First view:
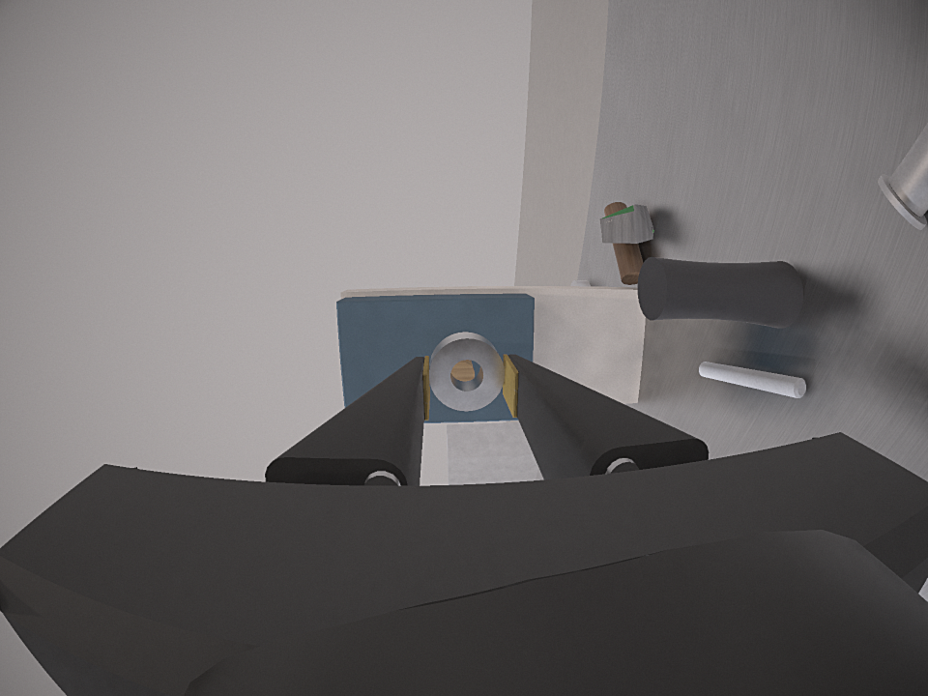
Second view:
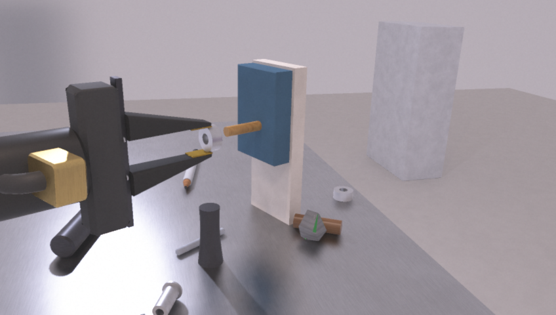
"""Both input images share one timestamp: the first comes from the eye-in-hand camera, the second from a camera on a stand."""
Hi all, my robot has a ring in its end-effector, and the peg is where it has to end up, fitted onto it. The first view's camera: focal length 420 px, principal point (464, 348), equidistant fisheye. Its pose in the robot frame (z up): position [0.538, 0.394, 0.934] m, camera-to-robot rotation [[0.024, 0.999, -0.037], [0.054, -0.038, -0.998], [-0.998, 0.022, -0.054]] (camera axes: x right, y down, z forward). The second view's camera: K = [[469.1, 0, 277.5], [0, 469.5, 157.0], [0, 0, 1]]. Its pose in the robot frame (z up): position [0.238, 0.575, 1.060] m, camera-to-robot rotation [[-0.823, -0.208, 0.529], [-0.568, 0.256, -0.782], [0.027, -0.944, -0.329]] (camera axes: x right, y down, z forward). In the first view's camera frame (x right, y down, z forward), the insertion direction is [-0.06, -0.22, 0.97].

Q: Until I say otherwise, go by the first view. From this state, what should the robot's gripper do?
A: Move the ring 2 mm left and 8 mm farther from the camera. Then guide it straight on.
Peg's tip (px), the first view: (461, 374)
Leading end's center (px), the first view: (465, 366)
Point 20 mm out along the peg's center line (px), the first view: (464, 390)
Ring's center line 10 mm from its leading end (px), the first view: (466, 374)
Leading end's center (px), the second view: (215, 137)
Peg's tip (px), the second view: (226, 131)
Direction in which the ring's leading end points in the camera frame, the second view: [0.76, -0.19, 0.62]
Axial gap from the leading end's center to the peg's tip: 19 mm
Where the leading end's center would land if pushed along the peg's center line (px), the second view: (231, 134)
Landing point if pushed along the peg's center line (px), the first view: (462, 354)
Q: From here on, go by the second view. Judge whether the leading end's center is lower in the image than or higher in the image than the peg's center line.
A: Lower
